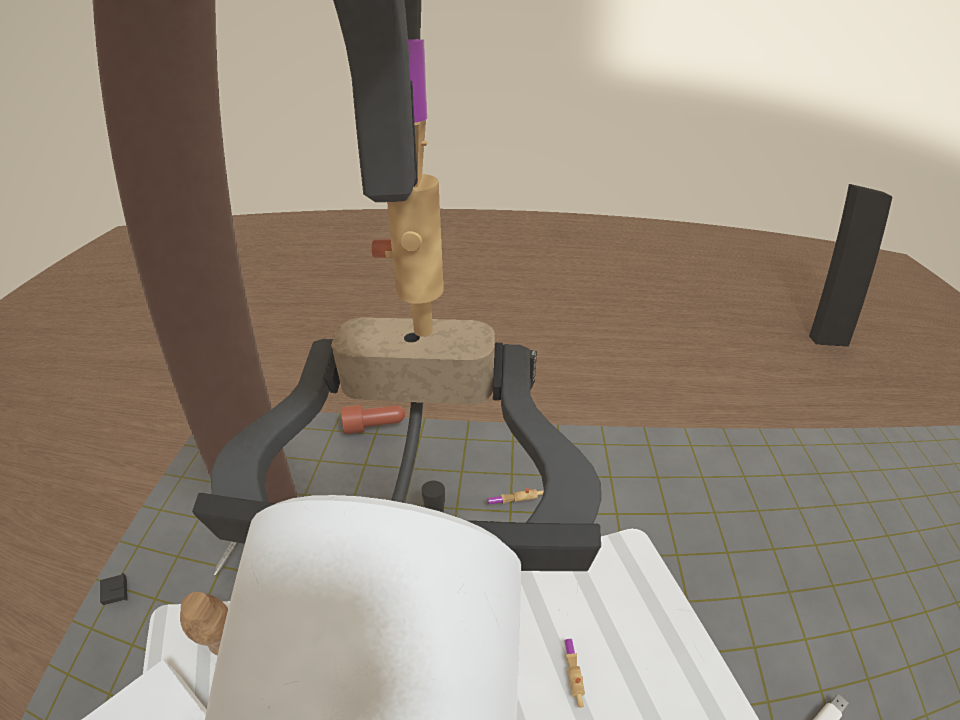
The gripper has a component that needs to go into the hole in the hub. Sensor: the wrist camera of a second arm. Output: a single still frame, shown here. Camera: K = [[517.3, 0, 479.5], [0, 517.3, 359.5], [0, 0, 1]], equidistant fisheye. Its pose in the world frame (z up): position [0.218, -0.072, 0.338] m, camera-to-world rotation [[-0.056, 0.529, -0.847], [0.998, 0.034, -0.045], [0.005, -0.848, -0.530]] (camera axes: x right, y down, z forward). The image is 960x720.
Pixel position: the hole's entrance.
(411, 337)
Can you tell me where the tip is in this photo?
(423, 331)
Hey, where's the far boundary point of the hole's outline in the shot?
(411, 332)
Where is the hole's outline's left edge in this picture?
(404, 338)
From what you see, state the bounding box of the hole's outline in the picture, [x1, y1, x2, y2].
[404, 332, 419, 342]
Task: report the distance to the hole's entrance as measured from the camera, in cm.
13.8 cm
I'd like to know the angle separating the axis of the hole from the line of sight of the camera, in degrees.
53 degrees
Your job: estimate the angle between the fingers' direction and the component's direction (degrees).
0 degrees
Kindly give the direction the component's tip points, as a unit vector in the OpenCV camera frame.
[0.00, 0.77, 0.64]
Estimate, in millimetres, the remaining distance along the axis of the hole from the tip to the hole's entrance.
25.1 mm
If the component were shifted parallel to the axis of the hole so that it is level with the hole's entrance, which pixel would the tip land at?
(431, 422)
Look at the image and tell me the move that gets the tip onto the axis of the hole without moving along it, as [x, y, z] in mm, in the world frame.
[-30.0, -9.2, 4.3]
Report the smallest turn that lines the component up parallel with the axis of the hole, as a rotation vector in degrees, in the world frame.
[0, 0, 0]
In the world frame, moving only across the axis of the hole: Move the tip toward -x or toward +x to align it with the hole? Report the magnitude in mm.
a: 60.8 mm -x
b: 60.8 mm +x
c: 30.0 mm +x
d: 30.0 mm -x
d
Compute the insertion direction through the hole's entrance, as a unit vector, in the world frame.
[-0.14, 0.00, -0.99]
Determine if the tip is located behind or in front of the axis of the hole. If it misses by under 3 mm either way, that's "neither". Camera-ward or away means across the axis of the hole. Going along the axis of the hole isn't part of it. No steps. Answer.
In front
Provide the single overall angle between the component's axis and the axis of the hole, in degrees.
0 degrees
